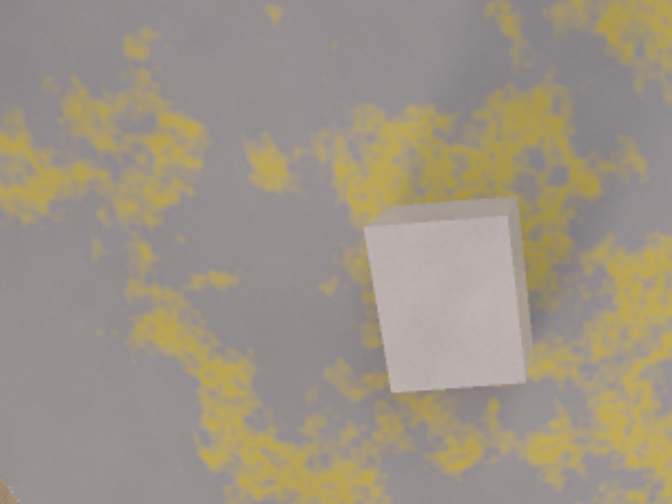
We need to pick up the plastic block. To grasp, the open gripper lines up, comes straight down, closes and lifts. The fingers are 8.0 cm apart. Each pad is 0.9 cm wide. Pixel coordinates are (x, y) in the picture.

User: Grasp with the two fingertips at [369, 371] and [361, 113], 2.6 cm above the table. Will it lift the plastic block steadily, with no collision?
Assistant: No
